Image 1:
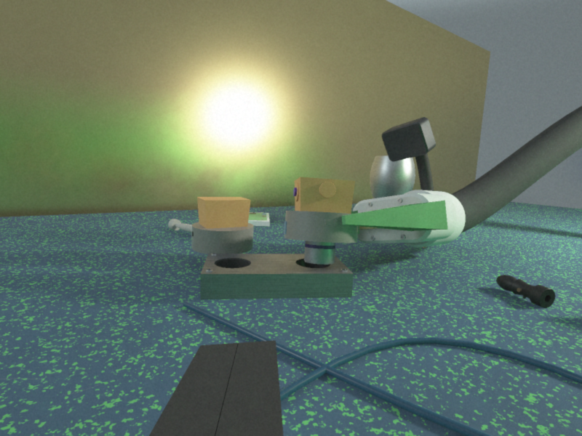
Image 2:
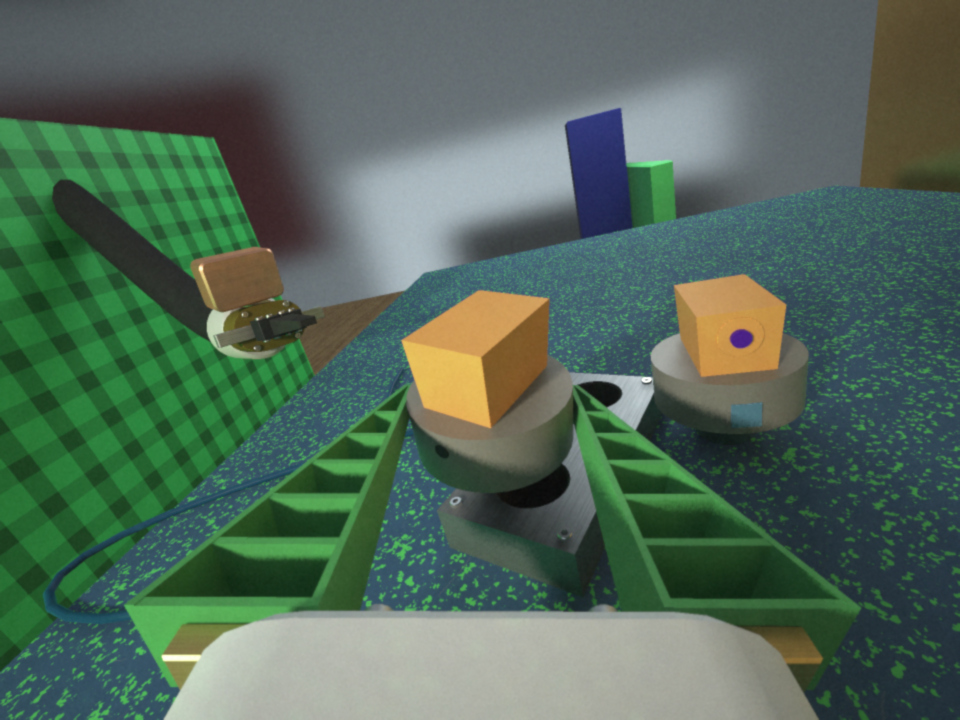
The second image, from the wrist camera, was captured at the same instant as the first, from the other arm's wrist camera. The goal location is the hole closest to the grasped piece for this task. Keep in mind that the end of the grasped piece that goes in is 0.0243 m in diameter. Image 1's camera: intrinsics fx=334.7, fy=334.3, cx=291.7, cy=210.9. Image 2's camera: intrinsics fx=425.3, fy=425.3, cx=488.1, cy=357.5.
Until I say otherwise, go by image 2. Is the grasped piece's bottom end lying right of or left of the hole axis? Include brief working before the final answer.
Tip at x=499, y=469, hole at x=532, y=480
Gap along the axis ≈ 4.4 mm
Pushed straight in, it lands at x=501, y=478
Its miss has a component of 28.9 px left
Scale that way ≈ 2.54 px/mm
Offset = 28.9 / 2.54 = 11.4 mm
Answer: Left
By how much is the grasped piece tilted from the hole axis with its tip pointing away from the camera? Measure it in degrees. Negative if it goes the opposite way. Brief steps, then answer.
If it were straight, the grasped piece would be seen about 53° from end-on
It's seen about 46° from end-on
Its tail end leans 53 - 46 = 7° closer to the camera, so its tip points farther from the camera
Answer: 7
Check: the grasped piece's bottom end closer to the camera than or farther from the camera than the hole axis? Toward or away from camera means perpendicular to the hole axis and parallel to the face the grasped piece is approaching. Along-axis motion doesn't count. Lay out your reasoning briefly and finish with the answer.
Image 2: tip at x=499, y=469, hole at x=532, y=480
Image 1: tip at x=319, y=262, hole at x=312, y=262
Let g be the gap along the axis, d the offset away from image 2's camera, and s the offset to the right in image 2
s ≈ -11.3 mm
In image 2 it looks 6.9 mm out along the axis: 0.78 g + 0.63 d + 0.03 s = 6.9
In image 1 it looks 0.9 mm out along the axis: 0.96 g - 0.22 d + 0.18 s = 0.9
Solving: g = 4.4 mm, d = 6.0 mm
Answer: Farther
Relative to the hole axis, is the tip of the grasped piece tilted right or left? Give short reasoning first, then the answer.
Tip at x=499, y=469
50 mm back along its center line: x=485, y=360
If it were straight, that would be at x=469, y=355
The difference has a component of 14.9 px right
At about 2.9 px/mm, that's 14.9 / 2.9 = 5.1 mm
Its tail end leans asin(5.1 / 50) = 6° that way, so its tip points left
Answer: Left
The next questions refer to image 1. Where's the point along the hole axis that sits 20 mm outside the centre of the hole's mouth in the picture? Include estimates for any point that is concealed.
x=314, y=239
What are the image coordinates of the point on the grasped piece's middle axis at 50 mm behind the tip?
x=322, y=200
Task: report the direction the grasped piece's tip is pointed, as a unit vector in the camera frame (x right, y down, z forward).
[-0.05, 1.00, -0.03]
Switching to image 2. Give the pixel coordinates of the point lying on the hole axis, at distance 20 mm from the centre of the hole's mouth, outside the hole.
x=522, y=437
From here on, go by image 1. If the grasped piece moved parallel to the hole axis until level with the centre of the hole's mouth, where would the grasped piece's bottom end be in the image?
x=318, y=267
